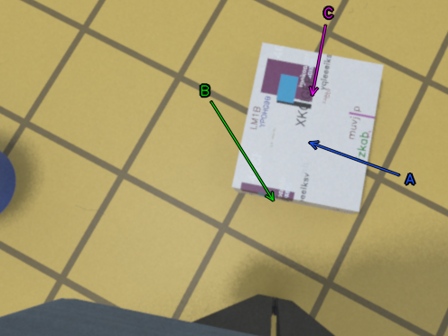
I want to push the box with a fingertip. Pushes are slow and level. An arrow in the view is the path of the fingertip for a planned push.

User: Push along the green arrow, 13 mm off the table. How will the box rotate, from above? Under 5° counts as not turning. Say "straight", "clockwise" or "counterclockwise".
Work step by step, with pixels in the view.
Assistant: The push goes from [211, 101] to [273, 200].
In the view, it goes mostly down.
The center of mass is at [307, 130].
The push's line passes left of the center of mass.
Pushing down, left of the center of mass, turns it counterclockwise.
Answer: counterclockwise
